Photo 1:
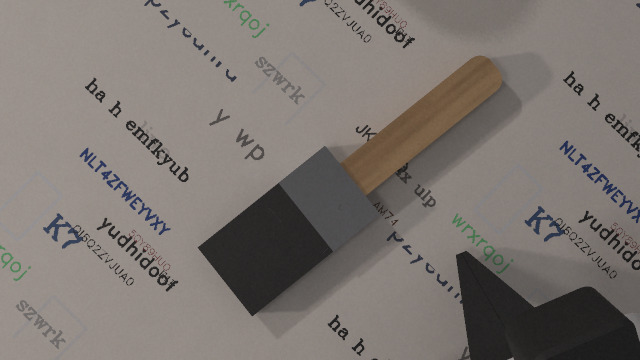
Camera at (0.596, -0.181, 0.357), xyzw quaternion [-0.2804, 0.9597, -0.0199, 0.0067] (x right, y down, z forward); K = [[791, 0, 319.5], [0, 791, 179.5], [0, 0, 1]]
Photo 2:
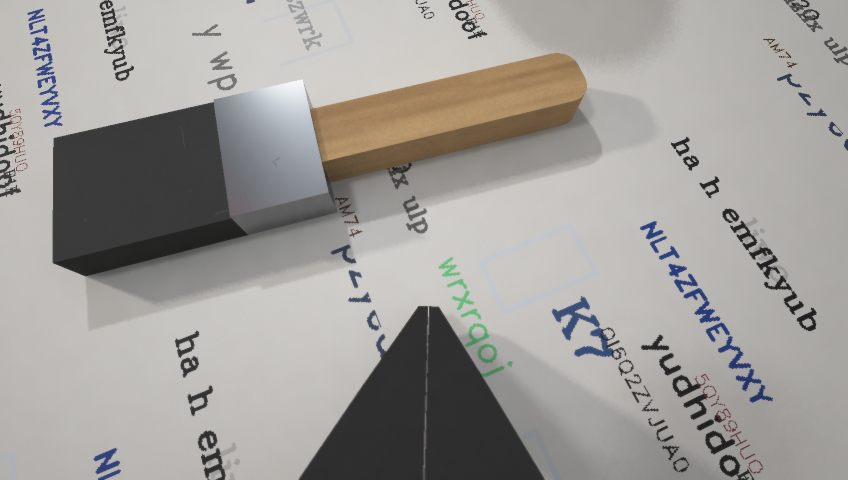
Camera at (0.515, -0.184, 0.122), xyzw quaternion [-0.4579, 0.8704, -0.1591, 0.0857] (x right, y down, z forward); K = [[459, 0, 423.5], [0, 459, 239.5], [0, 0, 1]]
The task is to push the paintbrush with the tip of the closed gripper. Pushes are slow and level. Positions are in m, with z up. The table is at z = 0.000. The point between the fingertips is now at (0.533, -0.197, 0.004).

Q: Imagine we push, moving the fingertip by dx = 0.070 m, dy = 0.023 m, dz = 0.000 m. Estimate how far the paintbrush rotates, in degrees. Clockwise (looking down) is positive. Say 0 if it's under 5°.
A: 16

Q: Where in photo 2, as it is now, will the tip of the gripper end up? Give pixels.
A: (225, 169)

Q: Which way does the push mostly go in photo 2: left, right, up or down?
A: left

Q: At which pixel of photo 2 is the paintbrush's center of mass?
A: (301, 150)

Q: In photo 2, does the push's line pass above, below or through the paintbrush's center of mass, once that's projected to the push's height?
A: Below it

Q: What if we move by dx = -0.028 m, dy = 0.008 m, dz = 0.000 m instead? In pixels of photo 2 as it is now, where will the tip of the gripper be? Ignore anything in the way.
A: (466, 438)

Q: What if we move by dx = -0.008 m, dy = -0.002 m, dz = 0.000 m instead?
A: (453, 345)

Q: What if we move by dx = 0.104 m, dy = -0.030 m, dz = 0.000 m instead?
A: (325, 18)

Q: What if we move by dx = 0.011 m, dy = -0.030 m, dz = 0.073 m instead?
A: (579, 14)
